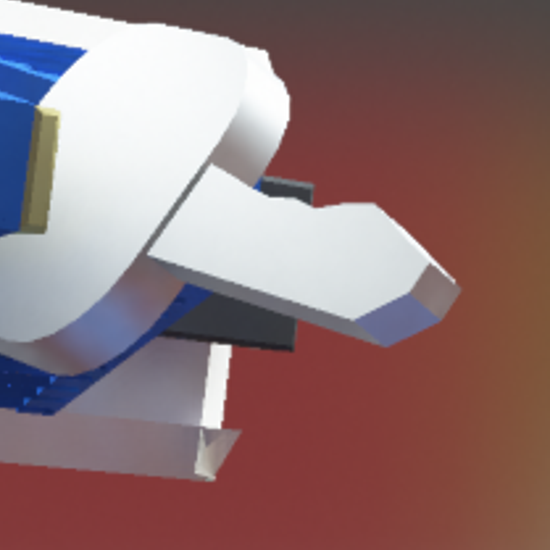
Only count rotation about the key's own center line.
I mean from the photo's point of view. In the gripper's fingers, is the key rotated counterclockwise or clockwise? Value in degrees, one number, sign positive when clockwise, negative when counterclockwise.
27

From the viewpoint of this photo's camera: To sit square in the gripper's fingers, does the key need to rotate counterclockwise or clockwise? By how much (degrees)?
27 degrees counterclockwise
